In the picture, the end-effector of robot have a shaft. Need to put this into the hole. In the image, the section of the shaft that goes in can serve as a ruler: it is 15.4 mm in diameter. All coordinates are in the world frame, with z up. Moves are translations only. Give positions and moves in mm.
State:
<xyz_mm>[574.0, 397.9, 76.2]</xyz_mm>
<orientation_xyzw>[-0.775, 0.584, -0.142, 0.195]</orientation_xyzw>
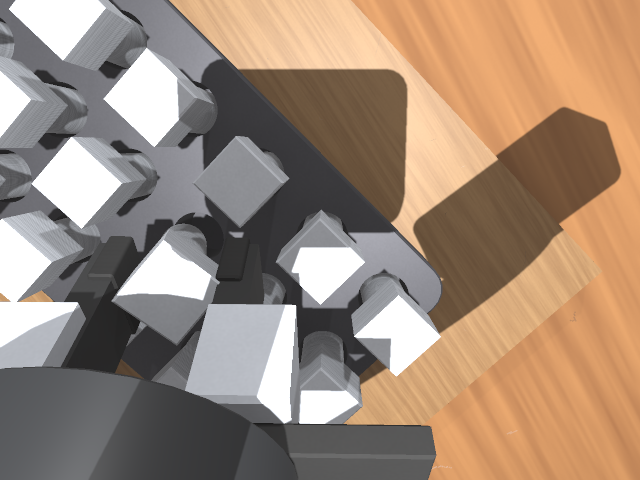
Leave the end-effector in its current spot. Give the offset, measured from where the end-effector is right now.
[0.0, 0.0, 0.0]
